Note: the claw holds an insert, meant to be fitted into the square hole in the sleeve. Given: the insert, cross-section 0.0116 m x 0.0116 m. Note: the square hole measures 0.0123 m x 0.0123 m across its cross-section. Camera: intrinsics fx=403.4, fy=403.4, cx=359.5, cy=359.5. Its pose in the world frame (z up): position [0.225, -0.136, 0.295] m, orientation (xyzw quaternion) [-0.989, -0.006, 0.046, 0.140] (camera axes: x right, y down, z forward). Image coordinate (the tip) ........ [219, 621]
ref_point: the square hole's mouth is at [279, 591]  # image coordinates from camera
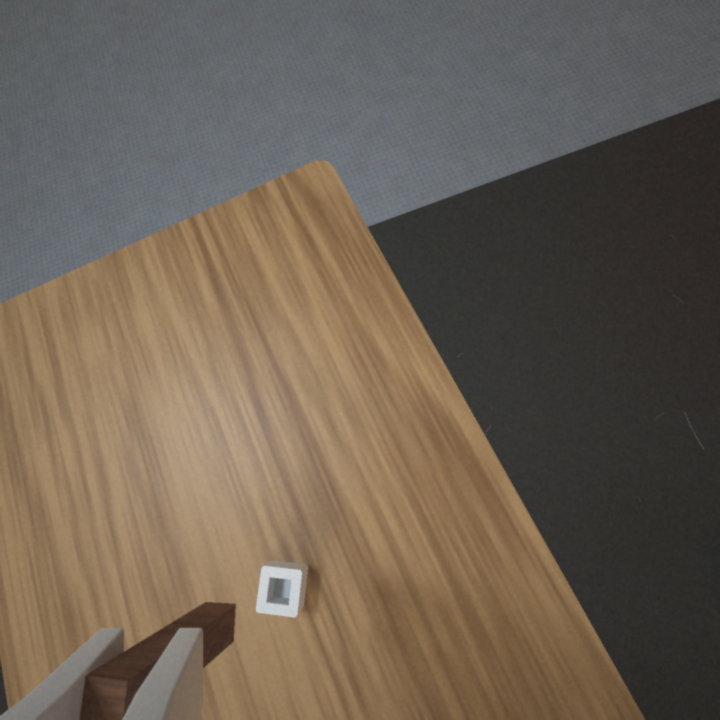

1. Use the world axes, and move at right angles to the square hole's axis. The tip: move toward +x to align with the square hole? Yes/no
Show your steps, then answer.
Move to the right ≈ -2.0 mm, along [1.00, 0.03, 0.00]
Move toward the bottom of the picture ≈ 10.6 mm, along [0.03, -1.00, 0.00]
x: -2.0 × 1.0 + 10.6 × 0.03 = -1.7 mm
Final answer: no

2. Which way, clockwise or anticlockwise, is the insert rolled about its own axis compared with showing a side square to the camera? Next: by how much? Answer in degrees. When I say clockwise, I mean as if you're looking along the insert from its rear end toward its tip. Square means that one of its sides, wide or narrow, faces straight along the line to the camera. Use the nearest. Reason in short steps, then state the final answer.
Across its tip, its midline runs from [218, 640] to [220, 602]
Square to the camera, that would run from [227, 637] to [211, 605]
So it's rolled about 35° clockwise
Final answer: clockwise, 35 deg

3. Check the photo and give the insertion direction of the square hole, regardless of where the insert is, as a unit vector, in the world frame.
[0.00, 0.00, -1.00]

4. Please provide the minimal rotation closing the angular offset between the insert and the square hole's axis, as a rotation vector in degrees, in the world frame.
[-3, 6, 0]

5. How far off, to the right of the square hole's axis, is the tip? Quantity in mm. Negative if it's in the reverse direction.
2.0

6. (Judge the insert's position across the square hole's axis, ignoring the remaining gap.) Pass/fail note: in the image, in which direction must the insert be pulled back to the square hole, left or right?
Left

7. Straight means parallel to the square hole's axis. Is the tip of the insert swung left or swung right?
It's swung right.

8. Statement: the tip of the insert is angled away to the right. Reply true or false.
true

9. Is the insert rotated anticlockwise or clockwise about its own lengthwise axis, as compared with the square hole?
anticlockwise

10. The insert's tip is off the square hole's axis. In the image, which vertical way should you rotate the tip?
Down

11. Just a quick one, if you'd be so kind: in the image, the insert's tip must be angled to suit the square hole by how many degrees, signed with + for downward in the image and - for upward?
+3°

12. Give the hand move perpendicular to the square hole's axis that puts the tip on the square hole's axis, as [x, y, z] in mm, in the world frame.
[-1.7, -10.7, 0.0]

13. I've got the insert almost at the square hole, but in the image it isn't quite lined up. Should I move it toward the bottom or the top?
bottom

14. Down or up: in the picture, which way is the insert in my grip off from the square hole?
up

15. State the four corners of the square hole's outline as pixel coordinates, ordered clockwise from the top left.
[269, 577], [291, 579], [288, 605], [266, 602]

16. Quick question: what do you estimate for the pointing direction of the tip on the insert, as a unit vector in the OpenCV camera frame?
[0.19, 0.23, 0.95]

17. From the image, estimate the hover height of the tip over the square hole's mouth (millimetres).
82.9 mm

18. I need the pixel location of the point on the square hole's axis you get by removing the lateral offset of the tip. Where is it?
[210, 656]

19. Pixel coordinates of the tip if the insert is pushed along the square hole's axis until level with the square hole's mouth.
[283, 569]
